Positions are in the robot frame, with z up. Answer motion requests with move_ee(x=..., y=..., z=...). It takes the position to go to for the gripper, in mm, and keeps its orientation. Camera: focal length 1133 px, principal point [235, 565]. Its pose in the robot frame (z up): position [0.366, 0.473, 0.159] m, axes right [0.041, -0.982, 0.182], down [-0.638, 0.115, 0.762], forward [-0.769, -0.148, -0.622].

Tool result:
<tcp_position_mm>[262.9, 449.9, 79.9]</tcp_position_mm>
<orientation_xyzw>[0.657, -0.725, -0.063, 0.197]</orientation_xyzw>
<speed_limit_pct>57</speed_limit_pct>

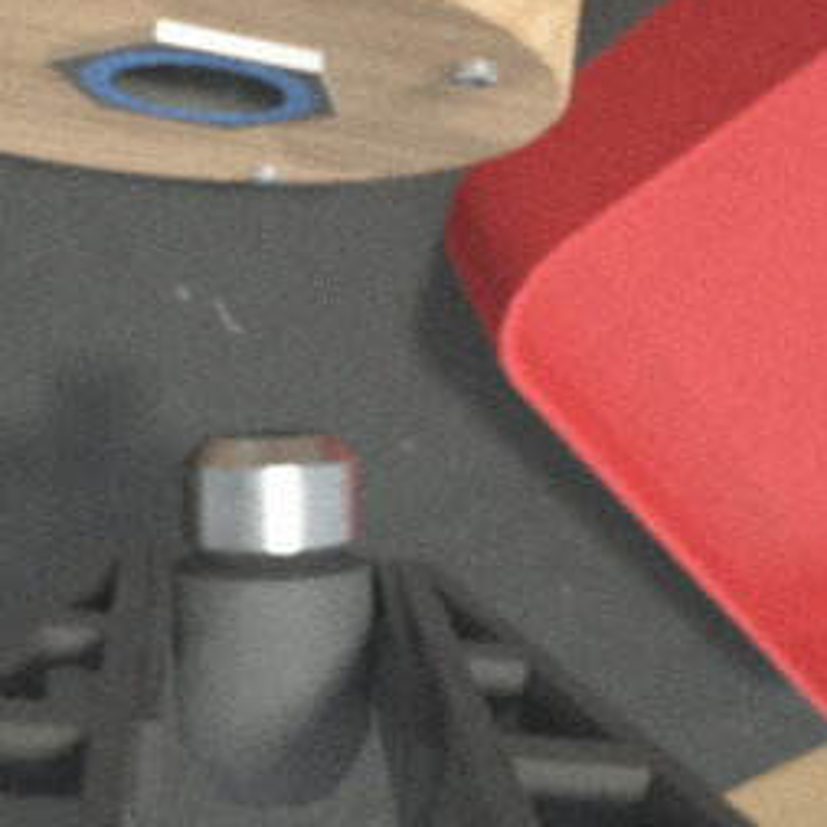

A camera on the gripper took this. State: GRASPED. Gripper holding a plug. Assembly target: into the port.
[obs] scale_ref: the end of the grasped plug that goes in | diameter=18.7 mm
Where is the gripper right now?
[262.9, 449.9, 79.9]
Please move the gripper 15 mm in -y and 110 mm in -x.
move_ee(x=152.9, y=434.9, z=79.9)
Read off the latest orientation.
[0.657, -0.725, -0.063, 0.197]
